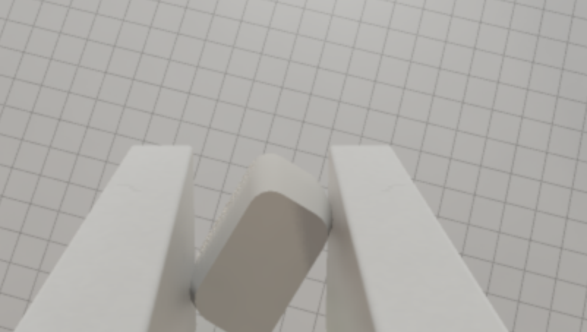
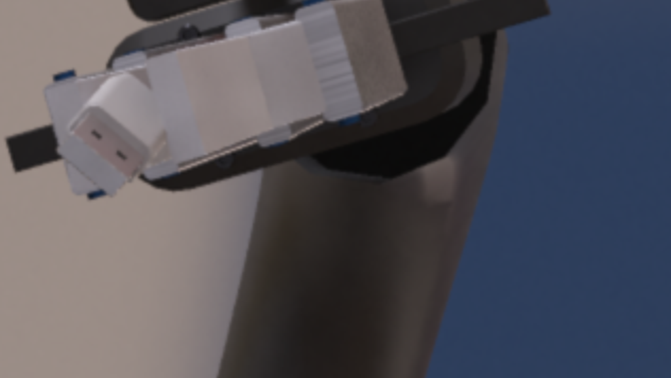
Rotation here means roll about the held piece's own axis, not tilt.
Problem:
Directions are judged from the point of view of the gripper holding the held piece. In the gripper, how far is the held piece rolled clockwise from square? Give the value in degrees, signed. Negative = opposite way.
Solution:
31.2
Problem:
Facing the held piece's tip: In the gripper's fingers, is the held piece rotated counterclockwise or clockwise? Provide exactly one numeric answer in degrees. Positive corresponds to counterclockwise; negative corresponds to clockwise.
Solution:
31.2
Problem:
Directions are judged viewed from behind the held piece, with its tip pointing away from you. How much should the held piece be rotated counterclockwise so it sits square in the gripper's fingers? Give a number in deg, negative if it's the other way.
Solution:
31.2
